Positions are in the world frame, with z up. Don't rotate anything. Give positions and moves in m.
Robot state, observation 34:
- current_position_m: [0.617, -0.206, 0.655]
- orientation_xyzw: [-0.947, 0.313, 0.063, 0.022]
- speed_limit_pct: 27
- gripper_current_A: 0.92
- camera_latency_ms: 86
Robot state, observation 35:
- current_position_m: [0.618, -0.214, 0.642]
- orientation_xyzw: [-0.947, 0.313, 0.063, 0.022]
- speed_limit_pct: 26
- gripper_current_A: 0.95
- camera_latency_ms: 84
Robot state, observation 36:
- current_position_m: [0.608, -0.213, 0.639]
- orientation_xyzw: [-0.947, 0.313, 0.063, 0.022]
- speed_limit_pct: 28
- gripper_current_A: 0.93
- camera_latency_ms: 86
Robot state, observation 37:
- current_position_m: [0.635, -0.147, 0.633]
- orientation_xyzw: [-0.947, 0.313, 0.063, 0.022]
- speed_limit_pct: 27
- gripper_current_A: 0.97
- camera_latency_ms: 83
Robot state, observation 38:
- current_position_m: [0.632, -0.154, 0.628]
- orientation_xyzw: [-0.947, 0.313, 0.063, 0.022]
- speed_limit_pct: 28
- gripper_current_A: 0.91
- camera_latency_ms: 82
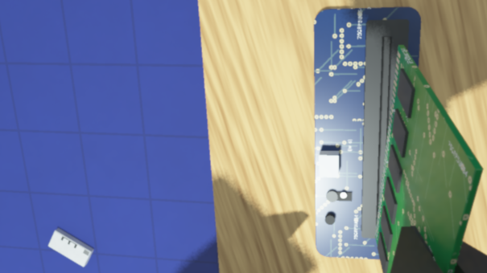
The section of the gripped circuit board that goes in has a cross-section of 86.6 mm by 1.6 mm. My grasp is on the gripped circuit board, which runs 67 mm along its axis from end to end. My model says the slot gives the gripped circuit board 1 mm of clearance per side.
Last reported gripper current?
0.91 A
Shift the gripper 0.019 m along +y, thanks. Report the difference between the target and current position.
[0.000, 0.019, 0.000]
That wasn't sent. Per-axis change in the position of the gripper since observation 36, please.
[0.024, 0.059, -0.011]
